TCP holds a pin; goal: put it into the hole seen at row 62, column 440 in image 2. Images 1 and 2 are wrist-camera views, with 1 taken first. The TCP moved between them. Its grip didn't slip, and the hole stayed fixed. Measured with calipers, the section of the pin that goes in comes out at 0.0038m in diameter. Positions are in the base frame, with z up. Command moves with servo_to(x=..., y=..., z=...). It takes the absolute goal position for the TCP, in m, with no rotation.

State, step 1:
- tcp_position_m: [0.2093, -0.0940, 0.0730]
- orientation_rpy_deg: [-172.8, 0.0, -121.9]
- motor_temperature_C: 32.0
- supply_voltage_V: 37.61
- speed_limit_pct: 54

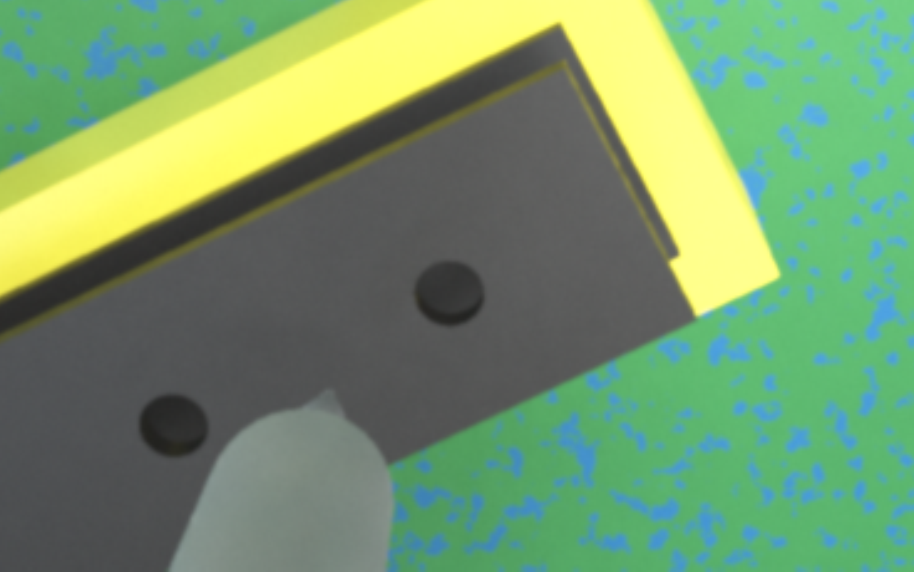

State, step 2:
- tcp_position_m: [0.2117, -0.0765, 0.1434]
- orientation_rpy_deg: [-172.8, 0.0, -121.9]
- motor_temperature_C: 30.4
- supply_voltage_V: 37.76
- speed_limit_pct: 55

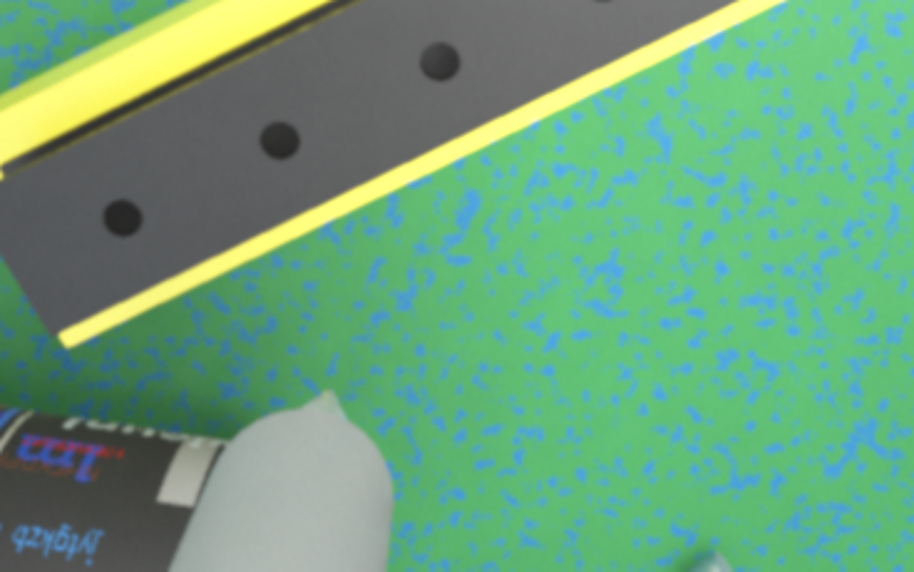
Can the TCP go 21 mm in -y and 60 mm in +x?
servo_to(x=0.2717, y=-0.0975, z=0.1434)
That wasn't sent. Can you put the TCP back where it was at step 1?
servo_to(x=0.2093, y=-0.0940, z=0.0730)
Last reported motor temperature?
30.4 C
